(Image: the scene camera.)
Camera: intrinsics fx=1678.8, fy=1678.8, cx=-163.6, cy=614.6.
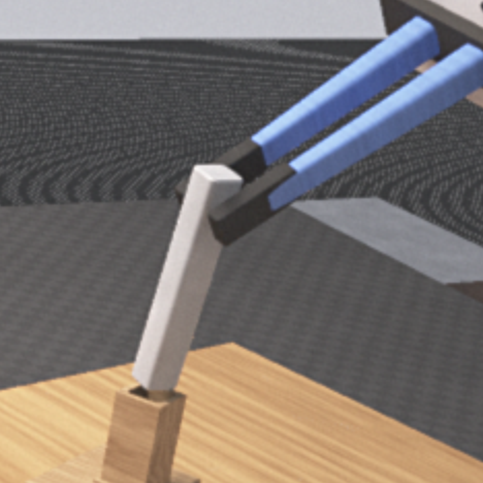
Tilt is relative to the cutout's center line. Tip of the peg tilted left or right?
Left
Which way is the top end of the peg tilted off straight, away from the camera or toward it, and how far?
Toward the camera, 4 degrees
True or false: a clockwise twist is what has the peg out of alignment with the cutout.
True
